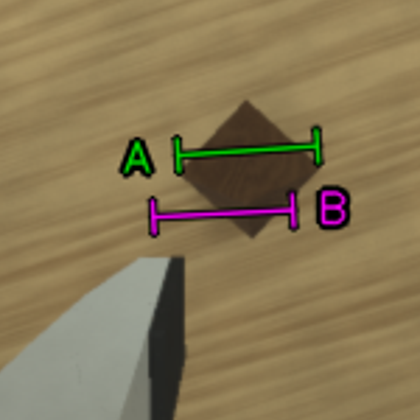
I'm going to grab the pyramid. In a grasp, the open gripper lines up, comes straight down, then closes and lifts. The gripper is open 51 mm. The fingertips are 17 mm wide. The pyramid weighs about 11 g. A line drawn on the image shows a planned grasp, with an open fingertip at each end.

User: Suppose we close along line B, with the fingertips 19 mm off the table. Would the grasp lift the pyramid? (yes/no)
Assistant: no
